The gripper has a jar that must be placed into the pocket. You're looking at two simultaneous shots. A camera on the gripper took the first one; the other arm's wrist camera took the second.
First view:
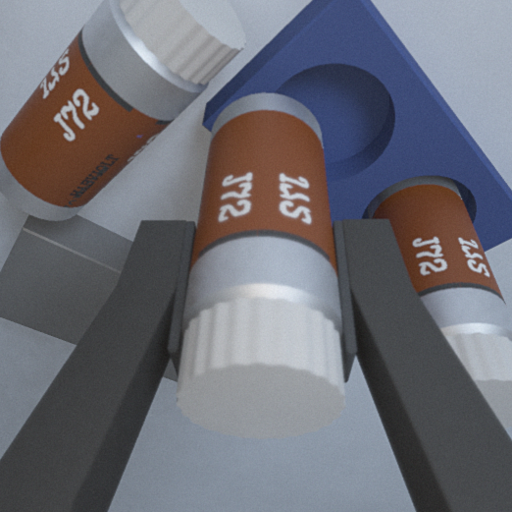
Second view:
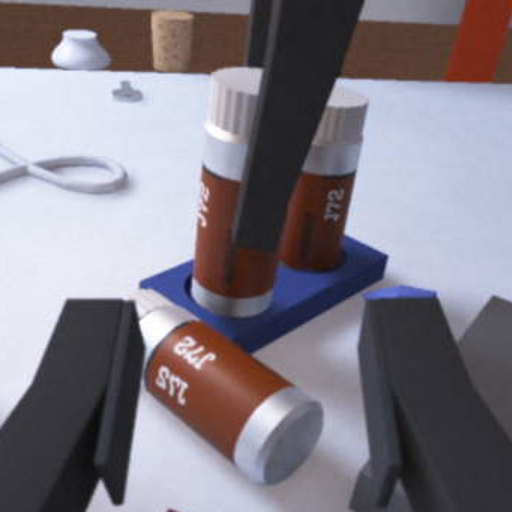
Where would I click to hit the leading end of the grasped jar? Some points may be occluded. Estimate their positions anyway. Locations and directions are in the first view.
(266, 140)
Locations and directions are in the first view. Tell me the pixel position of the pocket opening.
(327, 128)
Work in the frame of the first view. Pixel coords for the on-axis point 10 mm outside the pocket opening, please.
(330, 149)
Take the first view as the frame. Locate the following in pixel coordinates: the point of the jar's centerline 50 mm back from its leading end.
(263, 285)
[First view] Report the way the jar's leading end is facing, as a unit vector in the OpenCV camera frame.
[0.03, -0.75, 0.66]
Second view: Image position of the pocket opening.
(230, 287)
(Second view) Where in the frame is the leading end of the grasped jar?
(231, 298)
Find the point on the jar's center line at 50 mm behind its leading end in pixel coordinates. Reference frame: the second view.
(248, 166)
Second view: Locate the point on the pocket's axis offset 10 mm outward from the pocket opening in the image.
(232, 265)
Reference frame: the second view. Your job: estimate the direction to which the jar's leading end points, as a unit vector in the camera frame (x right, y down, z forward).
[-0.11, 0.77, 0.62]
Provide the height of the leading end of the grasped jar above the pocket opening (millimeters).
6.3 mm
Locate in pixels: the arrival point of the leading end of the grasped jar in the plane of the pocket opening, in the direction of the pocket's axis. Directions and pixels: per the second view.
(230, 312)
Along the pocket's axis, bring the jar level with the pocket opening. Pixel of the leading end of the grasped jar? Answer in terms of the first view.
(266, 127)
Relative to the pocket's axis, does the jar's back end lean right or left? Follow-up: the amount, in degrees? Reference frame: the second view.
right, 2°
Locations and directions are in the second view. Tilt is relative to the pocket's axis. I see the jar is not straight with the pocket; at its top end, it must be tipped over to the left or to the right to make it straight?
It must be tipped to the left.
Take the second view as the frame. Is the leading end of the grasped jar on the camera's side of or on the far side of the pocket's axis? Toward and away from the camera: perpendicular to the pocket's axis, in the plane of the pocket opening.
camera's side
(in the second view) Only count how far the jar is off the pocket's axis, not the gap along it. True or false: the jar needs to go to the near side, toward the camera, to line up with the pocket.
False
